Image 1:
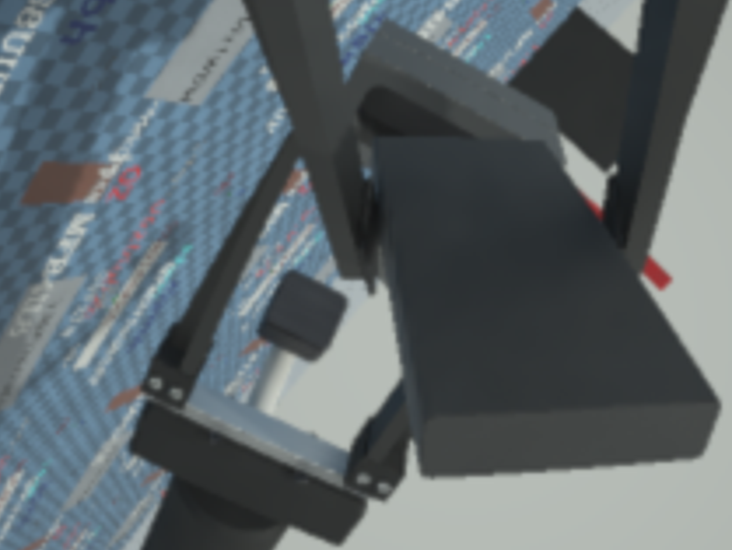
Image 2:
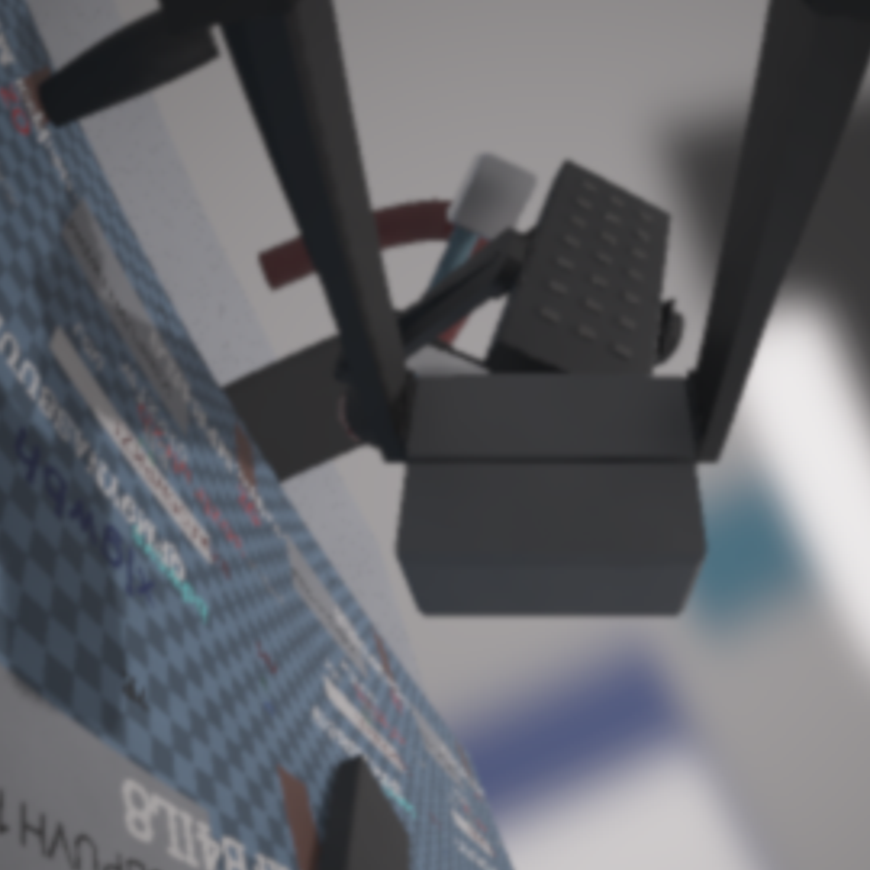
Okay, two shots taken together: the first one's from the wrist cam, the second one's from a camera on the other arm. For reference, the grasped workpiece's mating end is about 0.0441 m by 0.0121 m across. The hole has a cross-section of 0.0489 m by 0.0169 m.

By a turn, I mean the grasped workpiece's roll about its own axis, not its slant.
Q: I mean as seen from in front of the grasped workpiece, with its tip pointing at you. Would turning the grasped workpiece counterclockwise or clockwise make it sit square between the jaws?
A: Clockwise
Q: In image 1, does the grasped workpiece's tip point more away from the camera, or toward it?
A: Away
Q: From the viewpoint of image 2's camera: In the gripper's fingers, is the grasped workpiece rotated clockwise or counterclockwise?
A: Counterclockwise
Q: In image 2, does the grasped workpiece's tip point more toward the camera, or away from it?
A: Toward
